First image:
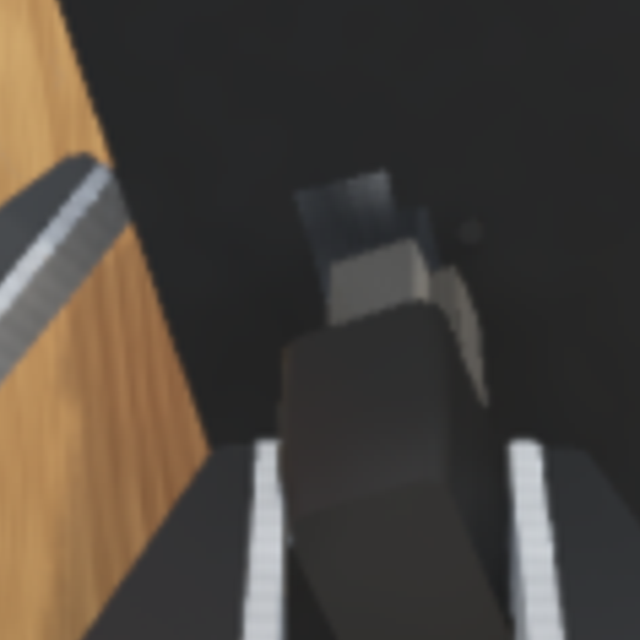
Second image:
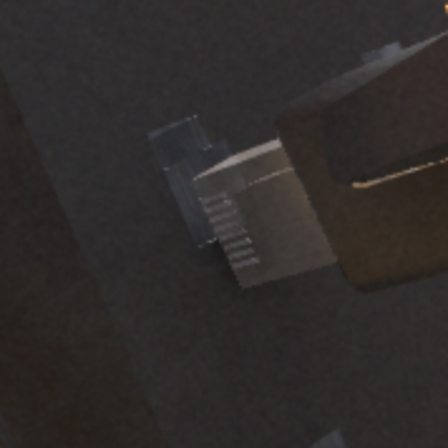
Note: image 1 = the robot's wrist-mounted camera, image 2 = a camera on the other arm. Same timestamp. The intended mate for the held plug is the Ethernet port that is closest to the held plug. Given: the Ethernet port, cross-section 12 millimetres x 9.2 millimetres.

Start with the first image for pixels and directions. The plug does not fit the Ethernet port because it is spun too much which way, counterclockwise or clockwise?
counterclockwise

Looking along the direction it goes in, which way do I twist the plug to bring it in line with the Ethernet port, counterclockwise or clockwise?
Twist it 6° clockwise.

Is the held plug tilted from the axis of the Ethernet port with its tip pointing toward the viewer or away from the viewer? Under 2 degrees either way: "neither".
toward

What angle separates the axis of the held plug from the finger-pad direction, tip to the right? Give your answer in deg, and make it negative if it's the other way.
0

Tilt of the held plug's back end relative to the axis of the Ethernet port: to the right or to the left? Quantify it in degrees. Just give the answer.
right, 3 degrees

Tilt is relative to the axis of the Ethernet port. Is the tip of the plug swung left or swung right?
It's swung left.

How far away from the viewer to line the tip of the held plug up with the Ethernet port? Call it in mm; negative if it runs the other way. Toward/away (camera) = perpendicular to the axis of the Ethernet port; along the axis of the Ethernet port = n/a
-4

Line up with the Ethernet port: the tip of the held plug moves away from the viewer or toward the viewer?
toward
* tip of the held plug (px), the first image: (398, 313)
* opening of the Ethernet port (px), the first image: (360, 253)
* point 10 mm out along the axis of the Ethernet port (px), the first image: (352, 313)
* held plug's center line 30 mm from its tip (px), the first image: (404, 547)
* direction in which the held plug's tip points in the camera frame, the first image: [0.02, -0.52, 0.85]
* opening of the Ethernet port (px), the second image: (197, 179)
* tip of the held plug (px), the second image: (235, 222)
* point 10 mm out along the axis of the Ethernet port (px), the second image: (263, 148)
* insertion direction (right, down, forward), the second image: [-0.62, 0.30, 0.72]
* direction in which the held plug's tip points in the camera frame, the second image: [-0.67, 0.25, 0.70]
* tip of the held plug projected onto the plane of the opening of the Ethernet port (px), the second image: (231, 224)
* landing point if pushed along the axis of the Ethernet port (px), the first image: (398, 309)

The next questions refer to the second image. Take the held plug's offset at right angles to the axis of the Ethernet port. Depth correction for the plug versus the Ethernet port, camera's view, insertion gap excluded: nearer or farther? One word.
nearer

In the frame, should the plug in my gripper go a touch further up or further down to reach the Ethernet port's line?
up

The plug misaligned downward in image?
Yes
